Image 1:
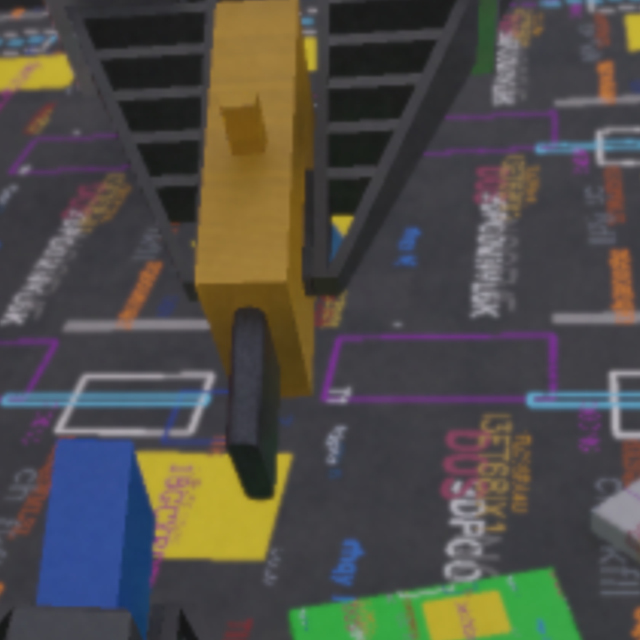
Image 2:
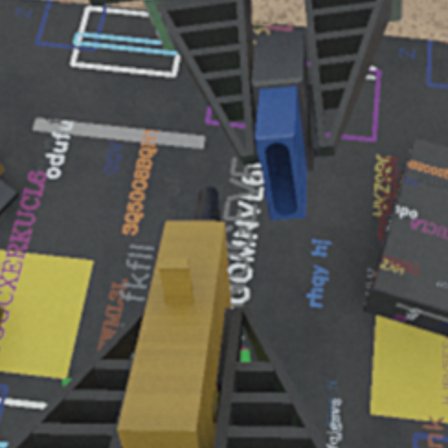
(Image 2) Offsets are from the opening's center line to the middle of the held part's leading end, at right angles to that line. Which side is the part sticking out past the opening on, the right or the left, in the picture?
left
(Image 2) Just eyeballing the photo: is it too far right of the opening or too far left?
It's too far left.
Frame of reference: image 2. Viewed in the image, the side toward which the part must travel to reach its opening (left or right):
Right
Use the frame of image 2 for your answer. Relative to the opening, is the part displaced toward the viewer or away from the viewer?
Away from the viewer
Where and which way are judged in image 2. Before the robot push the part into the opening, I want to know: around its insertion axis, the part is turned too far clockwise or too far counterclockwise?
Too far clockwise
